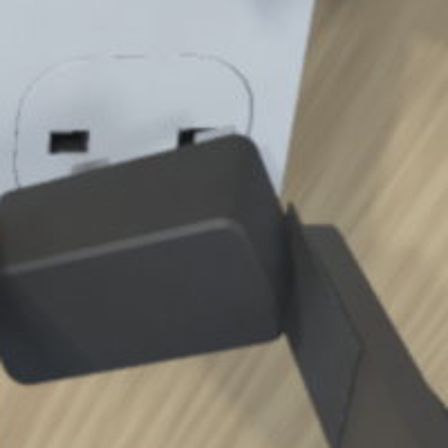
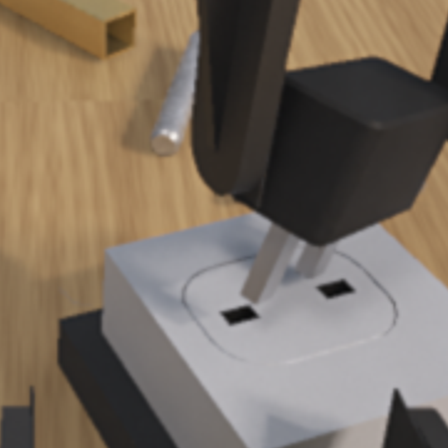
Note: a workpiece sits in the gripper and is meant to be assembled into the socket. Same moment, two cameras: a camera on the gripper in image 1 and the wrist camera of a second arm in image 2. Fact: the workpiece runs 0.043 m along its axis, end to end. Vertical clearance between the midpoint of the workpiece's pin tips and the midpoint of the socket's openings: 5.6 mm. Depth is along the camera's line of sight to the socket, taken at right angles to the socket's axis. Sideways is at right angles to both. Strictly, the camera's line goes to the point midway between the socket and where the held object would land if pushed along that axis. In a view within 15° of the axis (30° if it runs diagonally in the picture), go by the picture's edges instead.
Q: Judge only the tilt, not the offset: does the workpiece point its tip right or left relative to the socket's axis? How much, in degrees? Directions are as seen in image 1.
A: Right, 18 degrees
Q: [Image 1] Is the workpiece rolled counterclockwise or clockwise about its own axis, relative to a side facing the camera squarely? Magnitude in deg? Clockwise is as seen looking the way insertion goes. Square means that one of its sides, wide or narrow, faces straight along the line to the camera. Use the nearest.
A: Counterclockwise, 32 degrees
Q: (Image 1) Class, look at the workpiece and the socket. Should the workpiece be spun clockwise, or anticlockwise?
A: clockwise
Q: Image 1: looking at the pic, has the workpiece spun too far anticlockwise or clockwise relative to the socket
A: anticlockwise
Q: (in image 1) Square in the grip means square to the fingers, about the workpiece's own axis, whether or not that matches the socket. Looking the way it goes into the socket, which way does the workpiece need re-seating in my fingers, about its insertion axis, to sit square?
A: Clockwise
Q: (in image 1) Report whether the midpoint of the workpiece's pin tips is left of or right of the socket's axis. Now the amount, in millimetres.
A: Right, 2.7 mm
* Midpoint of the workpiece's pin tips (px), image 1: (155, 153)
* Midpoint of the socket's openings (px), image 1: (133, 140)
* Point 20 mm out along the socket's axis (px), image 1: (158, 205)
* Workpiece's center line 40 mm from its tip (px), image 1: (120, 300)
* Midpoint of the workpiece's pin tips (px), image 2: (282, 285)
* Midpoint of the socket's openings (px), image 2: (288, 301)
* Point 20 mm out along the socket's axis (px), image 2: (302, 220)
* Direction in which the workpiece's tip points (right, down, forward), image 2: [-0.28, 0.81, 0.52]
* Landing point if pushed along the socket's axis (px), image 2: (278, 307)
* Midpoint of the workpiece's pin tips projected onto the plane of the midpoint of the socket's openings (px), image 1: (148, 136)
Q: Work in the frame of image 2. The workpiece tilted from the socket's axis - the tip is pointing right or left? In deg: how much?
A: Left, 14 degrees
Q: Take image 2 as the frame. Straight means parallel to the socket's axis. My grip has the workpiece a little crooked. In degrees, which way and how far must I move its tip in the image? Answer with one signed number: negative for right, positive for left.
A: -14°
